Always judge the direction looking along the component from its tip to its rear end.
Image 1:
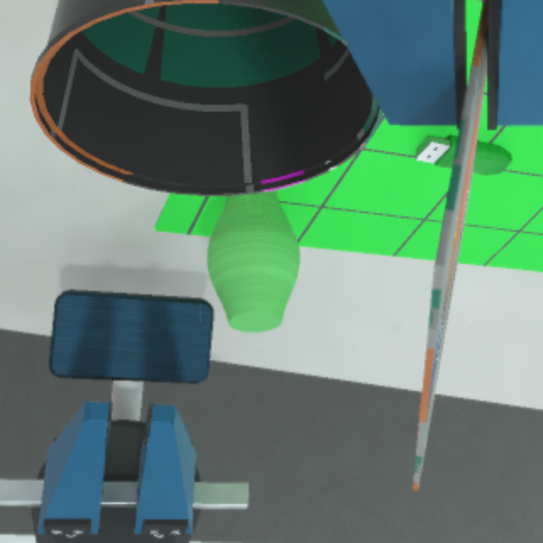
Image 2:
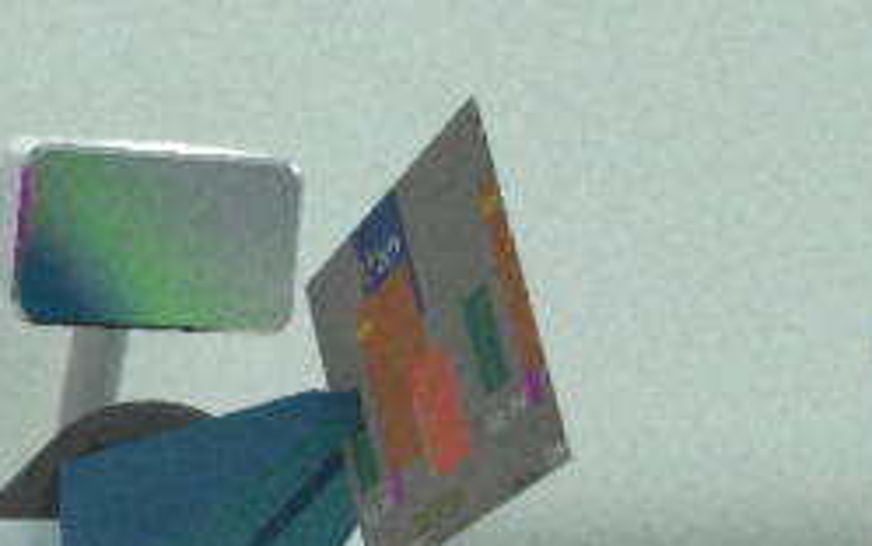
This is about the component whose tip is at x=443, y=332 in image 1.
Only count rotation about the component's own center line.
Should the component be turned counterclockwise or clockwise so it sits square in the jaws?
Clockwise
